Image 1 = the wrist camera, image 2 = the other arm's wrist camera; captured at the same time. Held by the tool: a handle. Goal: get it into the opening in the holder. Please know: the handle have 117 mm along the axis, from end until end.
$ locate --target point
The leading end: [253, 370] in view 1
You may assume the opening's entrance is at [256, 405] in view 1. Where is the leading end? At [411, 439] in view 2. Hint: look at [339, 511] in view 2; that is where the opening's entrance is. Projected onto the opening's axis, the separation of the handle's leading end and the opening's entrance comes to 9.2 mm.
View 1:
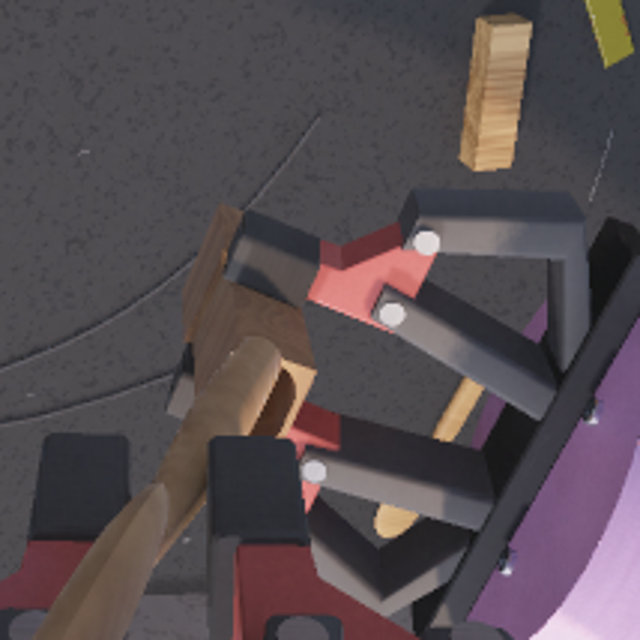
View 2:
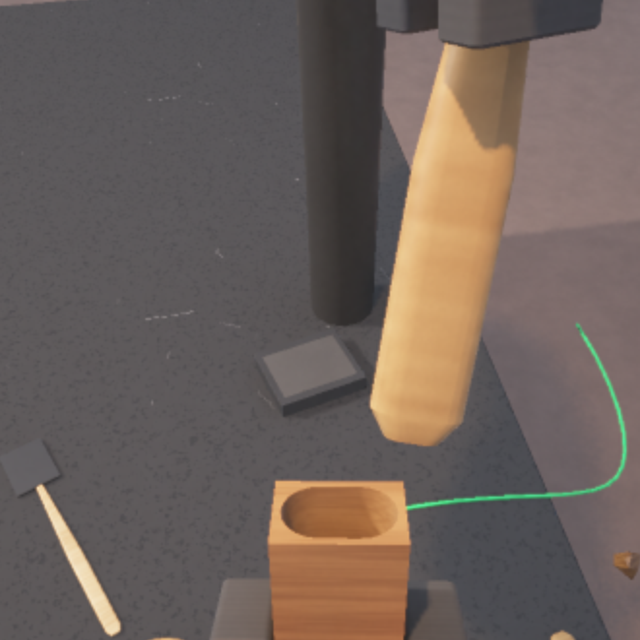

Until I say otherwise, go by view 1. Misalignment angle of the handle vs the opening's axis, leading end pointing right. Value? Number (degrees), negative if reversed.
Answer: +10
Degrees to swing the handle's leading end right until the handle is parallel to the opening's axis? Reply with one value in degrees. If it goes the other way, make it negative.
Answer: -10
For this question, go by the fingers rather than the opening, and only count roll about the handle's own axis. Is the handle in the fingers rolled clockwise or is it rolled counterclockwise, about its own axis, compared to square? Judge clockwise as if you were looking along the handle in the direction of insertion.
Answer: Clockwise
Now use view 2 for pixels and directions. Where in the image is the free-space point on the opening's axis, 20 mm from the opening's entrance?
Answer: [339, 394]
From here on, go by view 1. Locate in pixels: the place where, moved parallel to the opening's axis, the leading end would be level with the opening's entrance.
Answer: [249, 344]
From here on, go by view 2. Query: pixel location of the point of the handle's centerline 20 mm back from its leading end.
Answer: [437, 303]
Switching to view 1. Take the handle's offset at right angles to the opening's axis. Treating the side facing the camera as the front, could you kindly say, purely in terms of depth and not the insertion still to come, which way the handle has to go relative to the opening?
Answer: Toward the back
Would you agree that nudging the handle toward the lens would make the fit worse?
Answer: Yes
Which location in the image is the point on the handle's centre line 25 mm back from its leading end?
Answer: [226, 413]
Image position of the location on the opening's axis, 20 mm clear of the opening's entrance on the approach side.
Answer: [264, 472]
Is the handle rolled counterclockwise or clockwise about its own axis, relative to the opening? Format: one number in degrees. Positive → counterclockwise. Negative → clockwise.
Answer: -2
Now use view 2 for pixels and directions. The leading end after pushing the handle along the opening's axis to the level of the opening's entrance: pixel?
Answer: [407, 488]
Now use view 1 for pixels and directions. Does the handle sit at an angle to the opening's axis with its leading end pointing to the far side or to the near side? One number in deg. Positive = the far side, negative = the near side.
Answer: +16
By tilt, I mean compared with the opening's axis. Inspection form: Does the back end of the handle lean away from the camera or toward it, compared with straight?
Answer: The back end leans 16° toward the camera.
